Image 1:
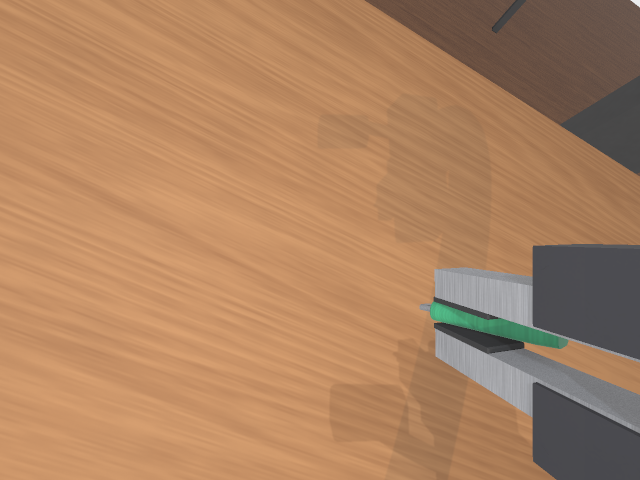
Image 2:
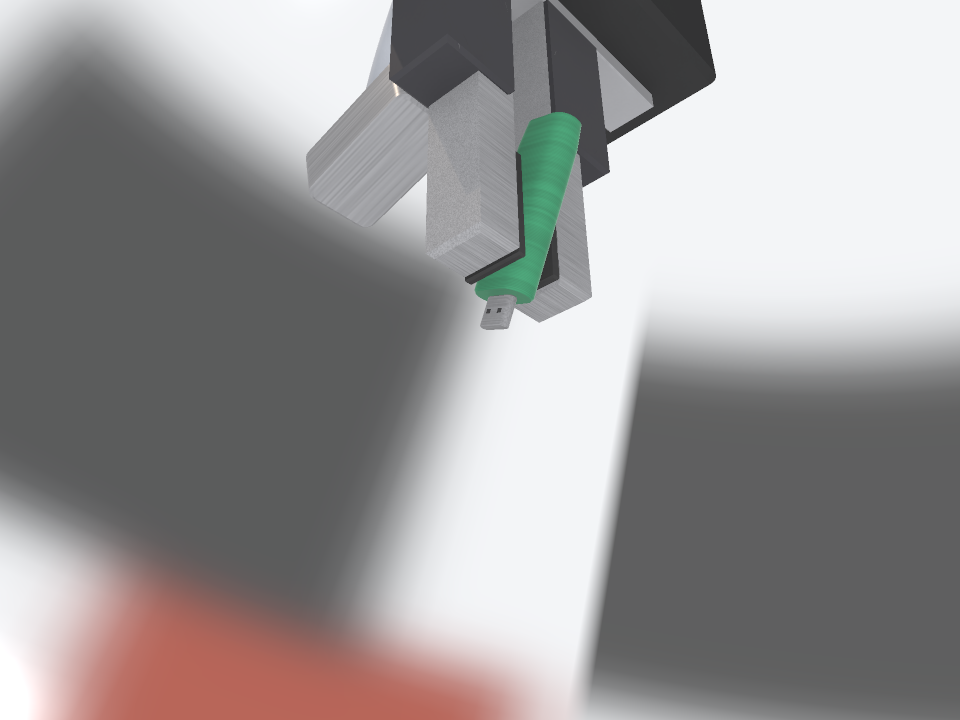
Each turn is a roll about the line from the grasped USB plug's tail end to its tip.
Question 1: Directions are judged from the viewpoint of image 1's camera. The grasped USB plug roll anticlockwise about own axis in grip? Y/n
No
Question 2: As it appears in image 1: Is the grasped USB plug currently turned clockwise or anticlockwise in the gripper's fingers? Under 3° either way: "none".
Clockwise
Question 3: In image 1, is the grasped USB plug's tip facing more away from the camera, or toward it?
Away
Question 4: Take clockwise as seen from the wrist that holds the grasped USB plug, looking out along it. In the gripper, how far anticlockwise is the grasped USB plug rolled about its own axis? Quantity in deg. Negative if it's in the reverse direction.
-6
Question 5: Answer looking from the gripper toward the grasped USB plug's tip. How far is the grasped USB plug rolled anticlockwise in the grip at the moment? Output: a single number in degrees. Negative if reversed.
-6
